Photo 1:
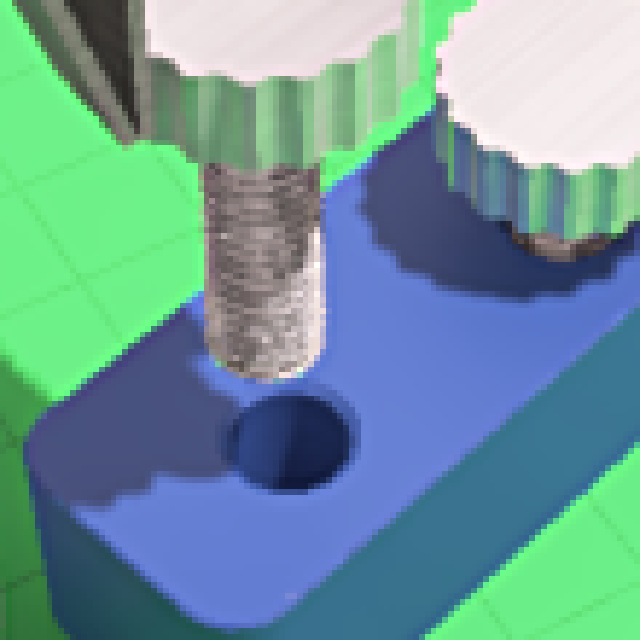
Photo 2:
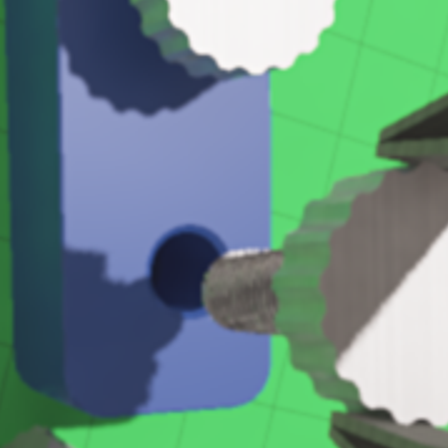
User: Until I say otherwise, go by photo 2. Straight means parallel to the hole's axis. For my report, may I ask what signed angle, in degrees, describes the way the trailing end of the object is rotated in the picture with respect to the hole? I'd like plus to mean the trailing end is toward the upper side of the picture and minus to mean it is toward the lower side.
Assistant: +3°
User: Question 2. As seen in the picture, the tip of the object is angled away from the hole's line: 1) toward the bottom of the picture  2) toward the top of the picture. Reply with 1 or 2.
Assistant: 1
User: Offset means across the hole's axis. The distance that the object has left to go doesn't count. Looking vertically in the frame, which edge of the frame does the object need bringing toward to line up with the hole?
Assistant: The top edge
